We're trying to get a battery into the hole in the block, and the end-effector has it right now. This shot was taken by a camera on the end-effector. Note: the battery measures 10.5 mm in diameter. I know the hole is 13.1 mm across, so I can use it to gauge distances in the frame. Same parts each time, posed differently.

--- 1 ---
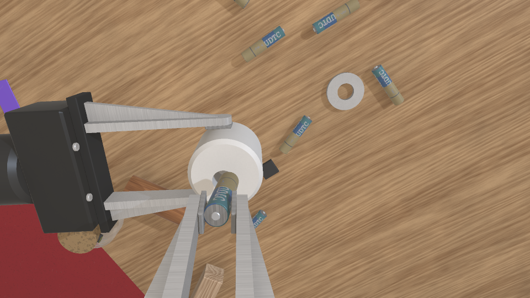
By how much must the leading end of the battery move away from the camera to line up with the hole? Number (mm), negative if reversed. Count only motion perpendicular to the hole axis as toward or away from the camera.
6
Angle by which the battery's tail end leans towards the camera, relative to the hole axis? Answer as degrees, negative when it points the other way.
7.0
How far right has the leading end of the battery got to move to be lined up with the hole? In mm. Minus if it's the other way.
-3
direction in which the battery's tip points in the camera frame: [0.01, -0.22, 0.98]
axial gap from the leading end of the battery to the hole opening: 11 mm

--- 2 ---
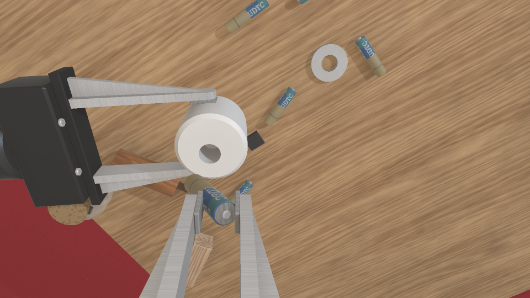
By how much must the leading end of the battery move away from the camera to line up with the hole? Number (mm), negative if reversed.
-5
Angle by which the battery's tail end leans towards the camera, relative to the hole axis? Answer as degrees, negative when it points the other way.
18.9
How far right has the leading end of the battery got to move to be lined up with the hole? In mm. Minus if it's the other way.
5
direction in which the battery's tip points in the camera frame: [-0.48, -0.19, 0.85]
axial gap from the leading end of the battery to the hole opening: 27 mm

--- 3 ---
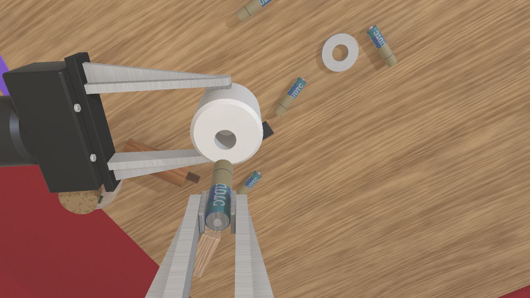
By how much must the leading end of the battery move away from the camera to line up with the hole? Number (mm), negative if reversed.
-4
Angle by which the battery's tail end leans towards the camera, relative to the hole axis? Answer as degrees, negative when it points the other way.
0.0
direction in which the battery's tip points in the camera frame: [-0.07, -0.45, 0.89]
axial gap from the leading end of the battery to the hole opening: 25 mm

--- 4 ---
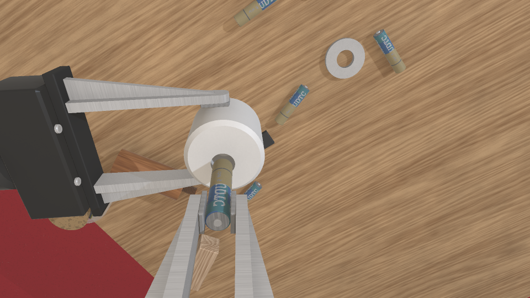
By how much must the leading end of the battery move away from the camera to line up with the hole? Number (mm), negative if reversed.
0
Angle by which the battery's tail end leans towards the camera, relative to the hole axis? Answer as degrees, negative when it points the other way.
0.0
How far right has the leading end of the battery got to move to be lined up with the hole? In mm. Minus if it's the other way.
0
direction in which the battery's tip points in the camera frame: [-0.07, -0.46, 0.89]
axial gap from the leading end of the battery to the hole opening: 3 mm

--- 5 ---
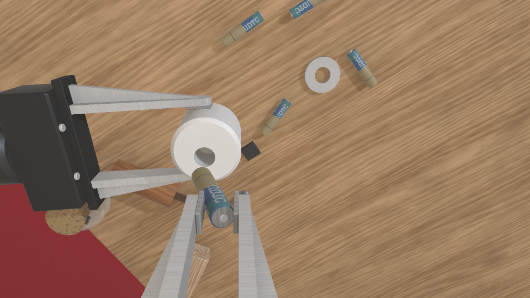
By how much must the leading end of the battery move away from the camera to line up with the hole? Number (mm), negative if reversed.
2
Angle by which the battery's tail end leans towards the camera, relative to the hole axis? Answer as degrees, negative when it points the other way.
7.9
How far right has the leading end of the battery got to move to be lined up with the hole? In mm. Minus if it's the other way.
-1
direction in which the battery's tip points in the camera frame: [-0.38, -0.31, 0.87]
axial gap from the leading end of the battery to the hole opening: 30 mm

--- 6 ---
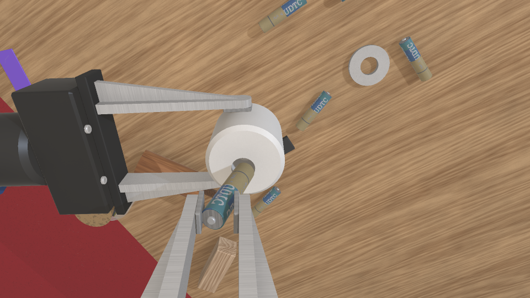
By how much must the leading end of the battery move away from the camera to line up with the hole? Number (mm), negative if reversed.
1
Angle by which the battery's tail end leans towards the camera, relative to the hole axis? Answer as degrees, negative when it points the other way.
1.1
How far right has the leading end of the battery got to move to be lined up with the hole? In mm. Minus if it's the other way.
-1
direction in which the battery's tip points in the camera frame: [0.25, -0.39, 0.89]
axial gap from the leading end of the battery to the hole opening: 4 mm

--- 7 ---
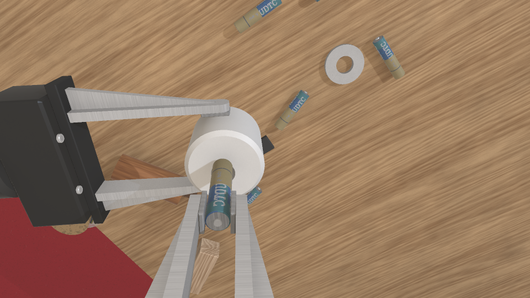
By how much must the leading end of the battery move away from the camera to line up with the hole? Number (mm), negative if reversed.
5
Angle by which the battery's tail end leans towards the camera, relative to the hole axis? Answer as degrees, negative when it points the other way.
0.0
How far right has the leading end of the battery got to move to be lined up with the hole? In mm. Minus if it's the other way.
1
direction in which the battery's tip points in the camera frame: [-0.07, -0.46, 0.89]
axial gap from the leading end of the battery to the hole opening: 2 mm

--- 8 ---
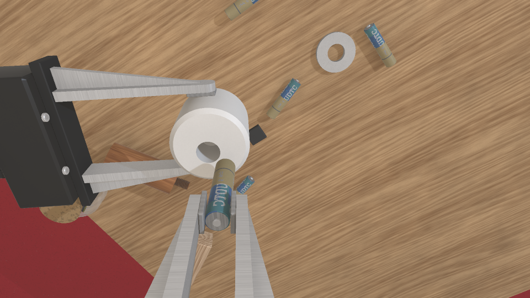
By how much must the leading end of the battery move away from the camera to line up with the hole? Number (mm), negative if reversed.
-3
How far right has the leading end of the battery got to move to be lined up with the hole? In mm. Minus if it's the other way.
-10
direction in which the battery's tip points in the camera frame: [-0.03, -0.46, 0.89]
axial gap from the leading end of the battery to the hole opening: 8 mm
